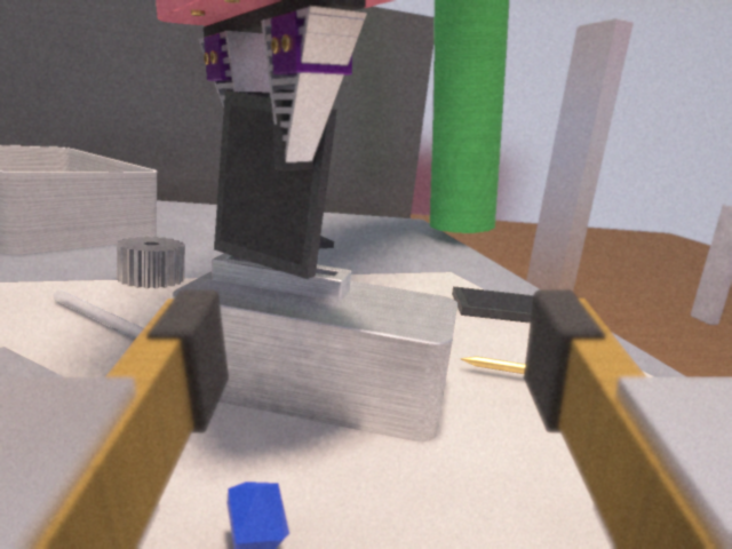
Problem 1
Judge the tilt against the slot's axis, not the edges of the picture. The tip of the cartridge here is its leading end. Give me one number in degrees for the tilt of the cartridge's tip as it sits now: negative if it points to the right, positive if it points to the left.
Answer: +2°
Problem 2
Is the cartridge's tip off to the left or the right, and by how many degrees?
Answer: The left, 2°
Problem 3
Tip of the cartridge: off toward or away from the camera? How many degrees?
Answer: Away, 2°
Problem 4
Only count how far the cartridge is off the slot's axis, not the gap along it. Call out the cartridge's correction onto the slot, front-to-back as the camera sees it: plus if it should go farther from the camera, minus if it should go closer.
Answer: +16.6 mm
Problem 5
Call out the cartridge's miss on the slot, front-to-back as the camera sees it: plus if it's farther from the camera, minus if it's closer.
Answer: -16.6 mm
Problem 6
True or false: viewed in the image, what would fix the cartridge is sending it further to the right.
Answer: True
